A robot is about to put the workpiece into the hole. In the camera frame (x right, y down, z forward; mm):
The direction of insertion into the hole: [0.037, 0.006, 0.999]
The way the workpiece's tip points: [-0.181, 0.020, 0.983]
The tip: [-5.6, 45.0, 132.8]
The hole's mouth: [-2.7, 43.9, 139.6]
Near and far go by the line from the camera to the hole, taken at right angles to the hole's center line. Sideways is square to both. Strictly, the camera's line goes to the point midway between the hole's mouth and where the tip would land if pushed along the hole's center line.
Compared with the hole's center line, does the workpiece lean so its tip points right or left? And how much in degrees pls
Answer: 12° left
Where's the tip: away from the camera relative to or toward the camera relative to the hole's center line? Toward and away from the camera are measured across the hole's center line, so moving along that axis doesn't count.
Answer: Away
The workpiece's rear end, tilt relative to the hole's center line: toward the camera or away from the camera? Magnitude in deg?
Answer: 3° toward
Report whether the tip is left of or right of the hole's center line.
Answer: Left
